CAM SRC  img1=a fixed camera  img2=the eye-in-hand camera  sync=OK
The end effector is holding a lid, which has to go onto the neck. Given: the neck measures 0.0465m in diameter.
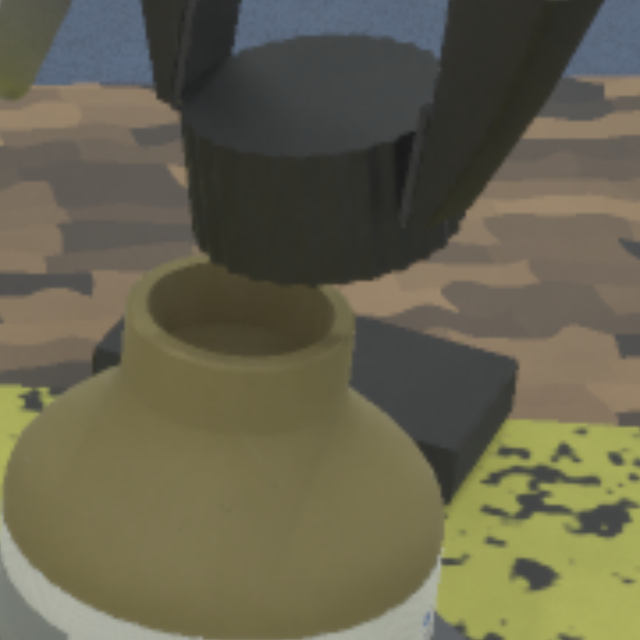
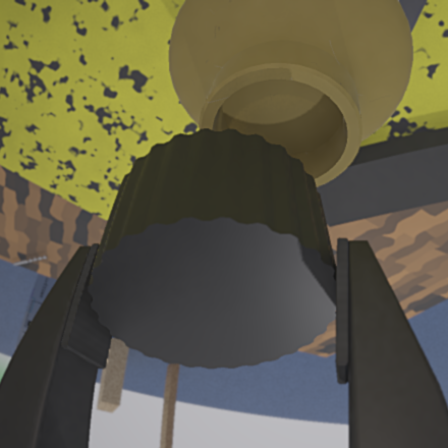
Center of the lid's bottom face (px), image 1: x=328, y=219
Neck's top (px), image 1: x=240, y=307
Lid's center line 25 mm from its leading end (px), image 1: x=317, y=106
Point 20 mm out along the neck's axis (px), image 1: x=248, y=221
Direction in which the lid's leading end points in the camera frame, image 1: [0.15, 0.88, 0.46]
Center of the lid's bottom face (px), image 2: x=218, y=220
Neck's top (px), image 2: x=279, y=138
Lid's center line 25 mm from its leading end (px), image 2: x=214, y=302
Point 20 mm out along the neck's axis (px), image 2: x=273, y=188
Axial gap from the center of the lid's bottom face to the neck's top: 24.5 mm
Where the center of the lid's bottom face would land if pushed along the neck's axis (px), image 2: x=231, y=157
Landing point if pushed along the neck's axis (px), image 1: x=316, y=326
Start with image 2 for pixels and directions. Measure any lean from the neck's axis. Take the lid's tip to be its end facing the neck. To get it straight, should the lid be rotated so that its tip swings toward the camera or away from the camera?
Toward the camera
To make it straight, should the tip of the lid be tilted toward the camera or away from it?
The tip should be tilted 8° toward the camera.
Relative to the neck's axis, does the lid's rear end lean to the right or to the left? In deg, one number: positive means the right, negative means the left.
6
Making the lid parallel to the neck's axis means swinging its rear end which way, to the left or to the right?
Left
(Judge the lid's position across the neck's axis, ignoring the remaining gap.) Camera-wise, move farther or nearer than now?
Nearer
